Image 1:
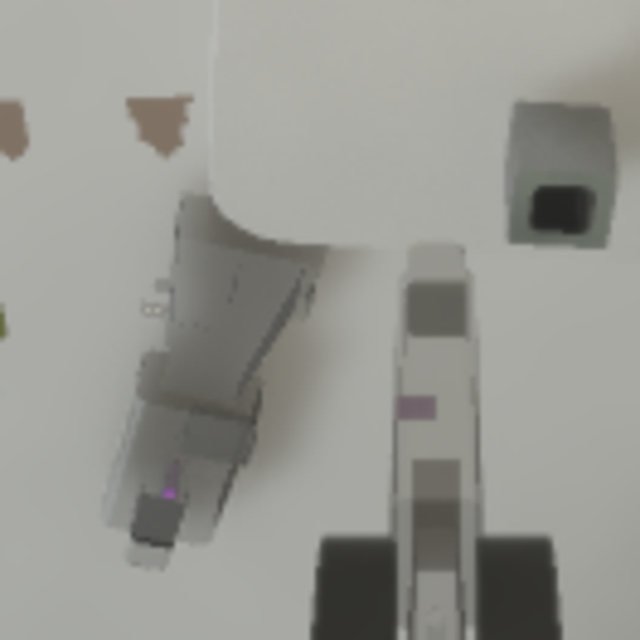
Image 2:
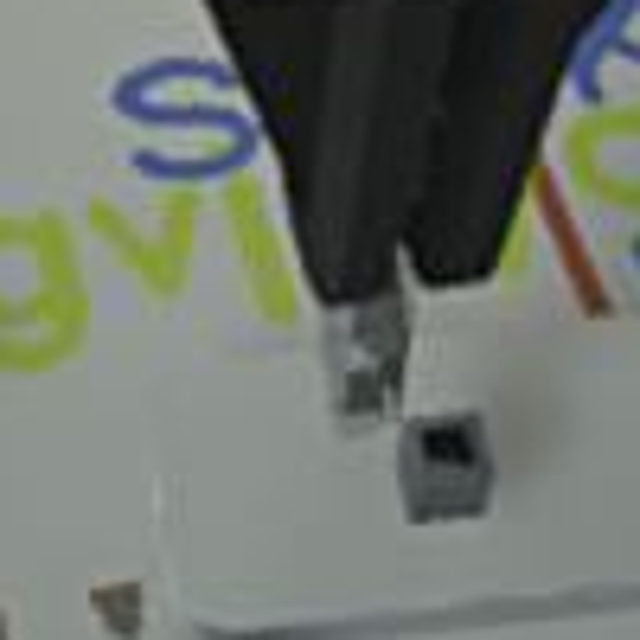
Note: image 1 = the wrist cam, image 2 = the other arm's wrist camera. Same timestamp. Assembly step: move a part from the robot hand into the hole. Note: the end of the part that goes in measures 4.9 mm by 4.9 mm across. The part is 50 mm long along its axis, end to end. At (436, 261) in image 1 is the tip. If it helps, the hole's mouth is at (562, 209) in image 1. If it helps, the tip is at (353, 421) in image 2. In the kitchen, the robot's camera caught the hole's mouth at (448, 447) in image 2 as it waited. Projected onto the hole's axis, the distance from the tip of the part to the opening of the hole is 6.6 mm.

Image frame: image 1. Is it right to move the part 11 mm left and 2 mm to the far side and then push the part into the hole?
Not yet. That move goes the wrong way. Tilt the part's rear end 3° to the far side, pivoting on its tip. Turn it 5° clockwise, as seen from its rear end. Move the part 11 mm right and 2 mm to the far side. Then push it straight in.

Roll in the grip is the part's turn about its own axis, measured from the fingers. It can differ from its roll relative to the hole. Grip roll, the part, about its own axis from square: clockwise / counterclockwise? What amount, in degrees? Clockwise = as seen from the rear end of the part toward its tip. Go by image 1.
Unclear from this view: somewhere between 7° clockwise and 21° counterclockwise. A closer look or another angle would help.
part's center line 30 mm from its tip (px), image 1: (436, 605)
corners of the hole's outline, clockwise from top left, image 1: (533, 183), (598, 187), (590, 235), (526, 231)
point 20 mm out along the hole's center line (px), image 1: (578, 415)
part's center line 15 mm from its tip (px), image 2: (363, 329)
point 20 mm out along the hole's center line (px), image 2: (471, 336)
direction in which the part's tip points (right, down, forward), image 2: [-0.01, 0.57, 0.82]
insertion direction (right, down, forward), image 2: [-0.02, 0.52, 0.85]
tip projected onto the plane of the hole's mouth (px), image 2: (348, 456)
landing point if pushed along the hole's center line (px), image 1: (436, 199)

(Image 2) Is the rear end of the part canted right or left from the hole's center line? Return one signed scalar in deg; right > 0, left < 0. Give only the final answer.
-1
